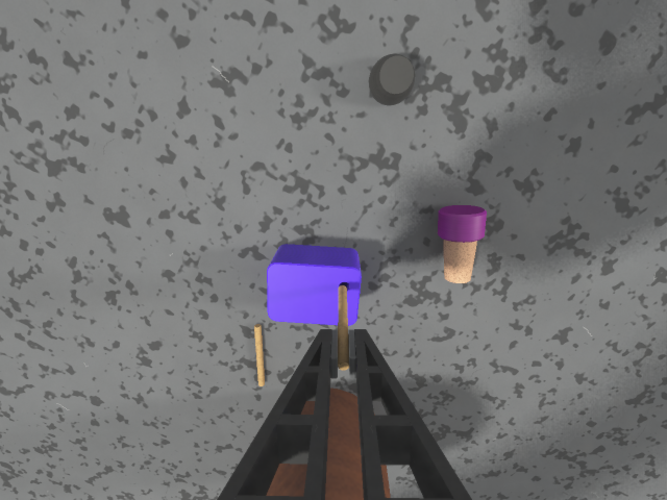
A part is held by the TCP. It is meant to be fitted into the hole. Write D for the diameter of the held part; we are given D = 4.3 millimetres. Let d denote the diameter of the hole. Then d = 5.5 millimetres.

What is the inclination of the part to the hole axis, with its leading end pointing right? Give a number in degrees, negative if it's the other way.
0
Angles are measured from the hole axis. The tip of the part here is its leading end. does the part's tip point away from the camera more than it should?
no
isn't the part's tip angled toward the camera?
yes
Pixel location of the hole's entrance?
(344,287)
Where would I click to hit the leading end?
(342,288)
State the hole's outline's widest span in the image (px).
11 px
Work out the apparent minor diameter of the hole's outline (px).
10 px
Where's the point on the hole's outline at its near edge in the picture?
(344,282)
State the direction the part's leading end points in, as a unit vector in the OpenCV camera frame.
[0.02, -0.50, 0.86]
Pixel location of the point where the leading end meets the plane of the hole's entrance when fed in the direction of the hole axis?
(342,286)
